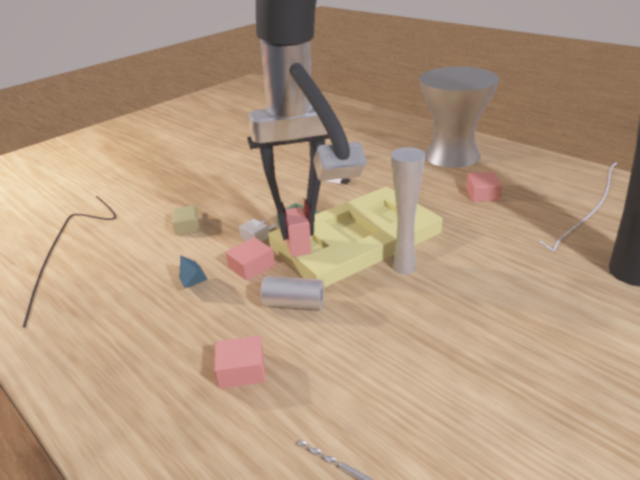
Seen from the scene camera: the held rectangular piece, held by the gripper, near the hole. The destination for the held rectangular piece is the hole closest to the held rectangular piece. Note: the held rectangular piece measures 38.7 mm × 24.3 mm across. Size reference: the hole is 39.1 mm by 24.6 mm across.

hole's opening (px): (312, 242)
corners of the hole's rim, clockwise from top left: (295, 238), (312, 231), (329, 245), (312, 252)
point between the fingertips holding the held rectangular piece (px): (296, 232)
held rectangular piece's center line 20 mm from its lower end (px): (297, 233)
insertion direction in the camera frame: [0.06, 0.83, 0.56]
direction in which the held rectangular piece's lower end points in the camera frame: [0.06, 0.83, 0.56]
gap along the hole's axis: 0.1 mm
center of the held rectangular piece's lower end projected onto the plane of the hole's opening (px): (298, 247)
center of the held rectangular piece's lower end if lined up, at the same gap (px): (312, 241)
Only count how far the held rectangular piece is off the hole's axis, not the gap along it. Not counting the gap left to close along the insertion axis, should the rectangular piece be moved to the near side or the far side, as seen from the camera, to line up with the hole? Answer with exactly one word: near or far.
far
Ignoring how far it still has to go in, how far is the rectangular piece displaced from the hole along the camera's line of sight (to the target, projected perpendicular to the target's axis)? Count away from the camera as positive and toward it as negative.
-9.2 mm
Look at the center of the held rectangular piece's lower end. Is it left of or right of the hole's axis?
left
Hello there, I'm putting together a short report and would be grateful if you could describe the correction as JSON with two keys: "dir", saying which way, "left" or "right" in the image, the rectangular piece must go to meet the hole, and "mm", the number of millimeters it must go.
{"dir": "right", "mm": 17.5}
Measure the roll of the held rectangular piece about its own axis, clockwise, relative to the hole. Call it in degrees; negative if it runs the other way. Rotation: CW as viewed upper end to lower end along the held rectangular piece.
20
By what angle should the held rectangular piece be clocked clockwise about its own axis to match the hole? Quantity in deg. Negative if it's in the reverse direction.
-20
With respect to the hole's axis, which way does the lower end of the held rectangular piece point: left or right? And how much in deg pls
0°
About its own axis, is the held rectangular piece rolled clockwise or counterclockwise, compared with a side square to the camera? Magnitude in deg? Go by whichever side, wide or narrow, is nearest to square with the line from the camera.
9° counterclockwise
